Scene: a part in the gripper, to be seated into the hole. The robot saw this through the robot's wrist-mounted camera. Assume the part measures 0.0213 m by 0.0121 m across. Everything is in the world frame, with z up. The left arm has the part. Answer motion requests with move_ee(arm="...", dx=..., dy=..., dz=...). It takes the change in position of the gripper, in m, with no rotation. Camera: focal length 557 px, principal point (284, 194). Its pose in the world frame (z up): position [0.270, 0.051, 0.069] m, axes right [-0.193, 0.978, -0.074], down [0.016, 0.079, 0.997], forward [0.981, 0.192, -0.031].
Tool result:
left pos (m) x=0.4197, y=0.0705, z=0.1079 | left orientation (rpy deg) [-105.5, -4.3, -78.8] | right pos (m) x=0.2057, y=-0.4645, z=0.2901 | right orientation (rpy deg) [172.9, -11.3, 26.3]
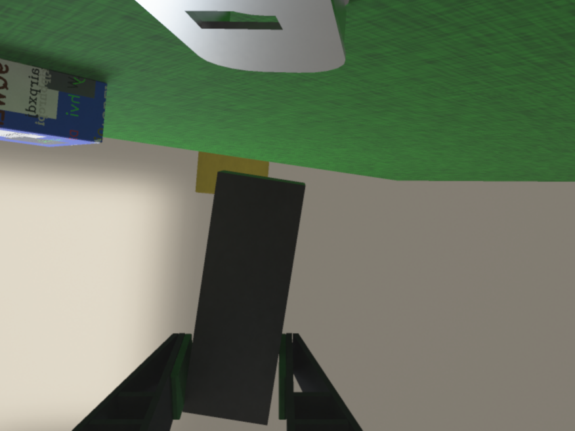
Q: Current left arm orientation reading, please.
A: [-105.5, -4.3, -78.8]
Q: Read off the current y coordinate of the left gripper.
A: 0.0705 m
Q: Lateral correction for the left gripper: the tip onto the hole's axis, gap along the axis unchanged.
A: move_ee(arm="left", dx=0.0030, dy=-0.0097, dz=0.0000)
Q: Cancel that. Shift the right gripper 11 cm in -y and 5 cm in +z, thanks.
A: move_ee(arm="right", dx=0.0000, dy=-0.1100, dz=0.0500)
